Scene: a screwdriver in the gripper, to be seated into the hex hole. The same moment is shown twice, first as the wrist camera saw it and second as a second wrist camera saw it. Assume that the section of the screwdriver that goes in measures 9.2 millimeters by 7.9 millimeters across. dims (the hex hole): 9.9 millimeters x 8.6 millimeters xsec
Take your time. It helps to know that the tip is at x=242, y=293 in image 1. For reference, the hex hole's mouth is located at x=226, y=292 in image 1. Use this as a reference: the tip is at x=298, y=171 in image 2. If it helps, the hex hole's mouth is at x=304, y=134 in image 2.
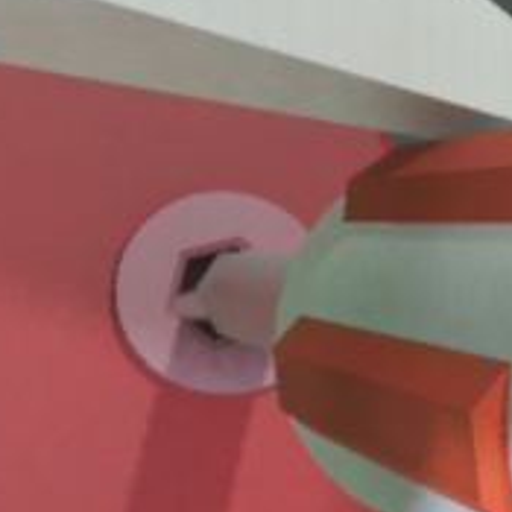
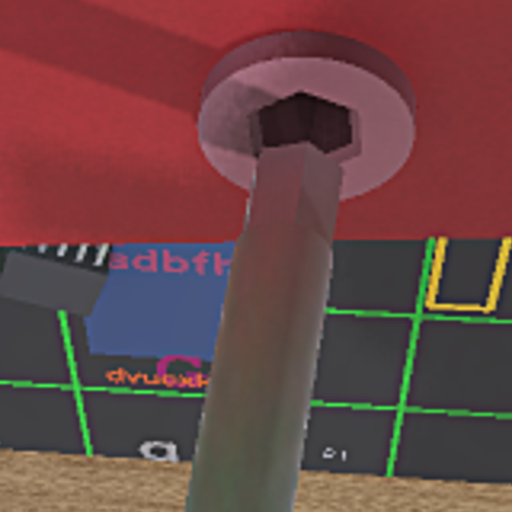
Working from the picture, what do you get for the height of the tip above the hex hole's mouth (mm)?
4
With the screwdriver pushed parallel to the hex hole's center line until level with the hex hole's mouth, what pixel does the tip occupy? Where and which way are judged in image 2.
x=301, y=139
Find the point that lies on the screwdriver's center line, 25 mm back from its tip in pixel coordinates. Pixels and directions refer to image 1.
x=288, y=302
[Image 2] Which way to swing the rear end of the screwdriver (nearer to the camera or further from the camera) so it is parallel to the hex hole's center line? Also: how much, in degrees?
4 degrees further
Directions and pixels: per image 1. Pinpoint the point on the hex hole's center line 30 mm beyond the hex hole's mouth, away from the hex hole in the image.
x=303, y=280
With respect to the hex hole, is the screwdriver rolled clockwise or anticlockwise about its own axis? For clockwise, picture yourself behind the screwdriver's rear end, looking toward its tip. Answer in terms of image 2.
Clockwise
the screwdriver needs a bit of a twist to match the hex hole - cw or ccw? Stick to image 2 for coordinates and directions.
ccw
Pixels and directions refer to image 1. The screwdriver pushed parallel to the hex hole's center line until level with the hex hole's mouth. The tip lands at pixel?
x=234, y=294
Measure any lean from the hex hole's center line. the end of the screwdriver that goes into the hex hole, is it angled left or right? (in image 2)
right
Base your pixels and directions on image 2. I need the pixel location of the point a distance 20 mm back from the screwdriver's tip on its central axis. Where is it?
x=267, y=344
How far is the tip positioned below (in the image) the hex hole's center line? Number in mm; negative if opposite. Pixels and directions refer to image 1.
0
